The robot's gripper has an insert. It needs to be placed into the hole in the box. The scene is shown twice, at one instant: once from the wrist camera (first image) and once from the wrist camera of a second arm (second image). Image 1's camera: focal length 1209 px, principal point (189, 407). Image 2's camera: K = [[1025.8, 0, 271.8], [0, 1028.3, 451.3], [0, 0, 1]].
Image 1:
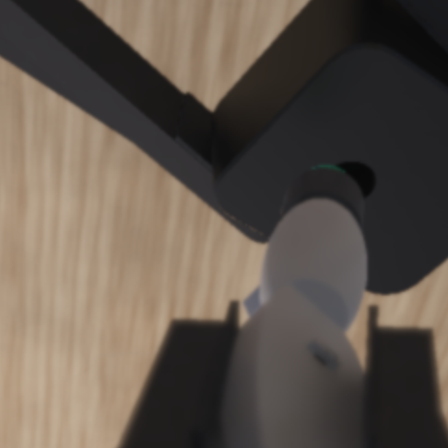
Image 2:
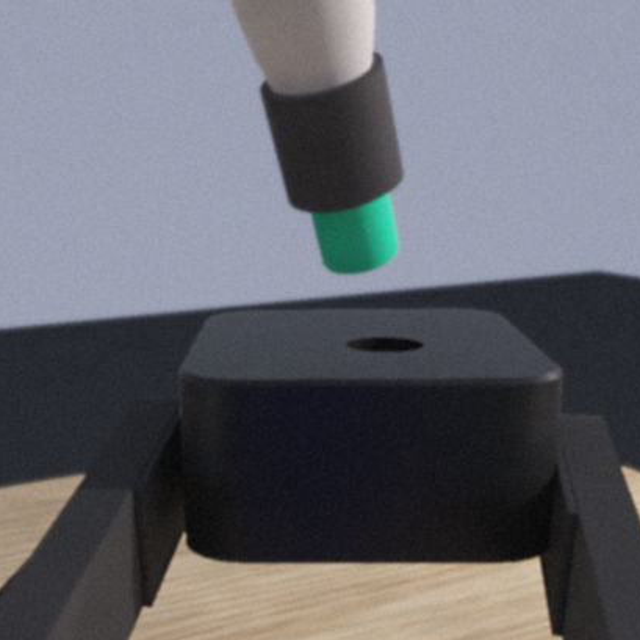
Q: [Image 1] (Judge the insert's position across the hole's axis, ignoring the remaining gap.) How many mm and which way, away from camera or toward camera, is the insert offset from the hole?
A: 7.6 mm toward the camera.
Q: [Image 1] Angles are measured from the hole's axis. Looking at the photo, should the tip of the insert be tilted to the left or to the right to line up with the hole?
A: To the left.
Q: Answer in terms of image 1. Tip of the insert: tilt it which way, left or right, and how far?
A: 4° to the left
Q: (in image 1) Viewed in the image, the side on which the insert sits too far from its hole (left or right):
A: Left
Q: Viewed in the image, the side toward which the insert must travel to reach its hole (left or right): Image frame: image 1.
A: Right
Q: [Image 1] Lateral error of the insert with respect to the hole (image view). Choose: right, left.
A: Left
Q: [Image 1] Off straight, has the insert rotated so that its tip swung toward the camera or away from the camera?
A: Away from the camera
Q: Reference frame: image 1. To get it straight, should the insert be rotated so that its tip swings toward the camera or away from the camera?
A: Toward the camera
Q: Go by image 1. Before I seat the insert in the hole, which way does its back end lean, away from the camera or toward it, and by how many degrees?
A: Toward the camera, by 24 degrees.
